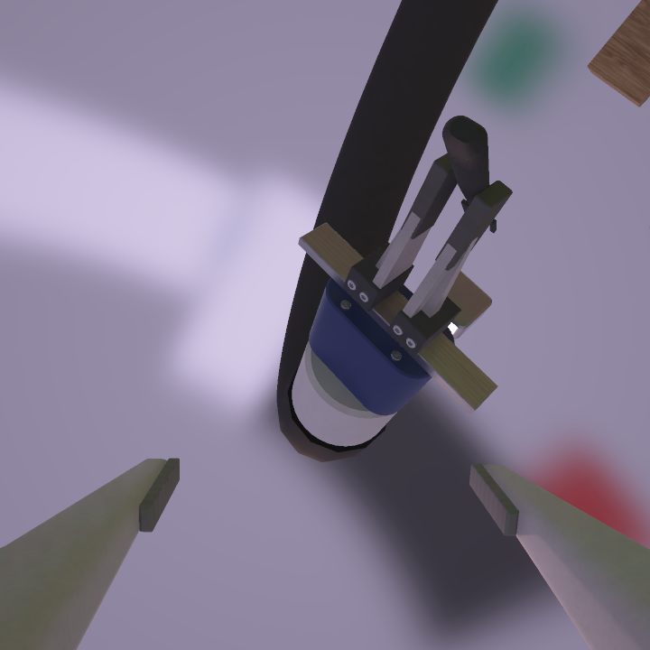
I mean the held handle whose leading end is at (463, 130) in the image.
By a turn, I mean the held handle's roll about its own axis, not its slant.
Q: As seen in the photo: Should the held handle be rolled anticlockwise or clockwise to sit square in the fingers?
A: clockwise
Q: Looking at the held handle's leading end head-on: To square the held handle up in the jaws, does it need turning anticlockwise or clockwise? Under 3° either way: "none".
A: clockwise
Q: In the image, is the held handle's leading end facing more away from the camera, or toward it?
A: toward
